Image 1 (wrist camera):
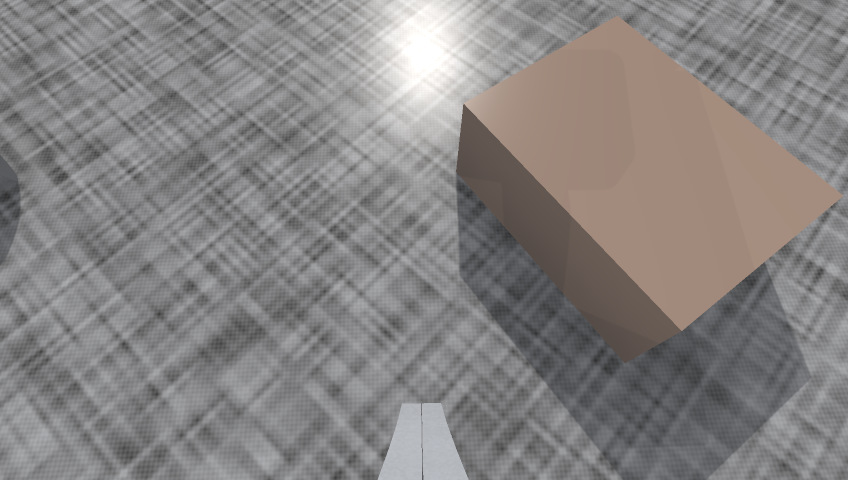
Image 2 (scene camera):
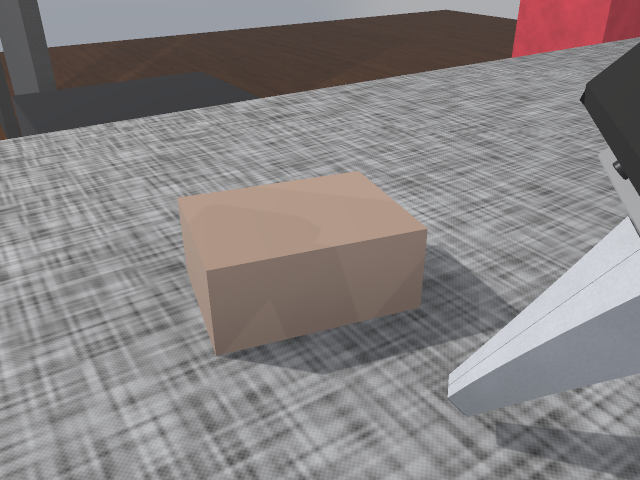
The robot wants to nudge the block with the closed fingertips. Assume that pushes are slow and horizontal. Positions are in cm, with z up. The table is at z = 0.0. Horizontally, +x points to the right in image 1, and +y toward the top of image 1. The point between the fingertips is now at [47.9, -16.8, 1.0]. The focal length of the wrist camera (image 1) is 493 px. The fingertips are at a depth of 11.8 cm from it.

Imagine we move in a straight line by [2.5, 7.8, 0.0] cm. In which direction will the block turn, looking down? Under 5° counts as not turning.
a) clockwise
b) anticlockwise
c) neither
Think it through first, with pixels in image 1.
The push goes from [421, 415] to [504, 148].
In image 1, it goes mostly up.
The center of mass is at [621, 182]. Projected to the push's height, it's at [613, 192].
The push's line passes left of the center of mass.
Pushing up, left of the center of mass, turns it clockwise.
Answer: a

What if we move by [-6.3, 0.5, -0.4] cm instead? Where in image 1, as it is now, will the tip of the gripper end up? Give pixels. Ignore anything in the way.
[168, 396]

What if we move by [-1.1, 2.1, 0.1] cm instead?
[379, 329]

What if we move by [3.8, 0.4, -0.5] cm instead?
[571, 402]

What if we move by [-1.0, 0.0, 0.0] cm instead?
[381, 415]
